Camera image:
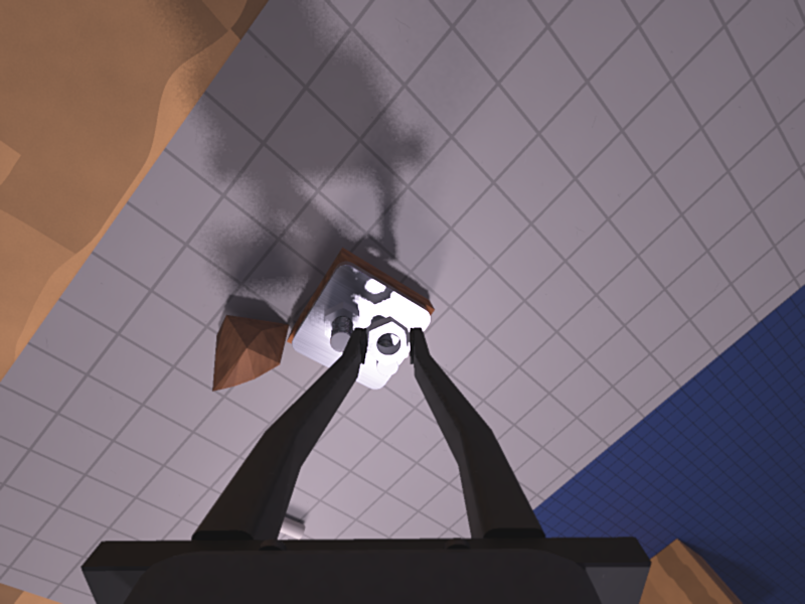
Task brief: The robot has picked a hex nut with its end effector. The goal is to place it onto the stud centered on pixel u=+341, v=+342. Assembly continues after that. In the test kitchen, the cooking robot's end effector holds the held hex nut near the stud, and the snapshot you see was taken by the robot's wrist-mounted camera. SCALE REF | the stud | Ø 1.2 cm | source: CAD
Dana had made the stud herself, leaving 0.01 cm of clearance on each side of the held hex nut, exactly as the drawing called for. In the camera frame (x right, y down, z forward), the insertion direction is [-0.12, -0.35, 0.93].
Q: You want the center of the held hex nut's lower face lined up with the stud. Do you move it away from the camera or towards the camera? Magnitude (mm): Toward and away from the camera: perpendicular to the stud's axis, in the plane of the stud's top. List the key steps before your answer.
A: Leading end at (387, 335), stud at (341, 342)
Gap along the axis ≈ 2.4 mm
Pushed straight on, it lands at (386, 333)
Its miss has a component of 5.6 px towards the camera
Scale that way ≈ 1.79 px/mm
Offset = 5.6 / 1.79 = 3.1 mm
Answer: 3.1 mm away
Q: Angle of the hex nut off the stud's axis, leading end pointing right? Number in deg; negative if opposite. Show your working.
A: Leading end at (387, 335)
10 mm back along its center line: (388, 344)
If it were straight, that would be at (388, 345)
The difference has a component of 0.1 px left
At about 2.11 px/mm, that's 0.1 / 2.11 = 0.0 mm
Its rear end leans asin(0.0 / 10) = 0° that way
Answer: 0
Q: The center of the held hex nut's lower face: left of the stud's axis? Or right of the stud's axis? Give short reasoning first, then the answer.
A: Leading end at (387, 335), stud at (341, 342)
Gap along the axis ≈ 2.4 mm
Pushed straight on, it lands at (386, 333)
Its miss has a component of 45.8 px right
Scale that way ≈ 2.0 px/mm
Offset = 45.8 / 2.0 = 22.9 mm
Answer: Right
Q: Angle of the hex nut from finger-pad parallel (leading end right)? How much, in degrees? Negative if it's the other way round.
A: -7
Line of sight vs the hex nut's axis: 23 degrees
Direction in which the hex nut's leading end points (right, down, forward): [-0.11, -0.30, 0.95]
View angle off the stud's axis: 27 degrees
